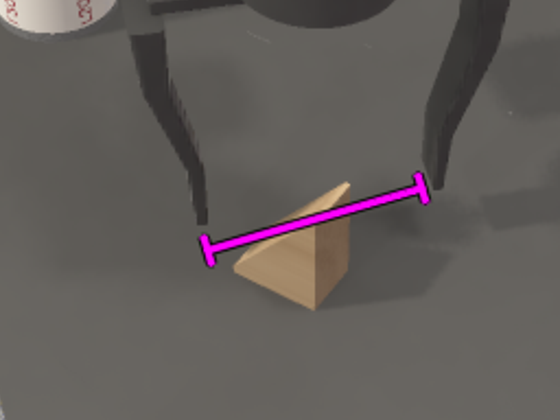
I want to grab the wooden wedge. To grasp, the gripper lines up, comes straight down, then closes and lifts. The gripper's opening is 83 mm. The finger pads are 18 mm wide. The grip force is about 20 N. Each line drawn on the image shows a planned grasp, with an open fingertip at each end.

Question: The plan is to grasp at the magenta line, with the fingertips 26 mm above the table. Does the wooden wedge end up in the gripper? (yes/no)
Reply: yes
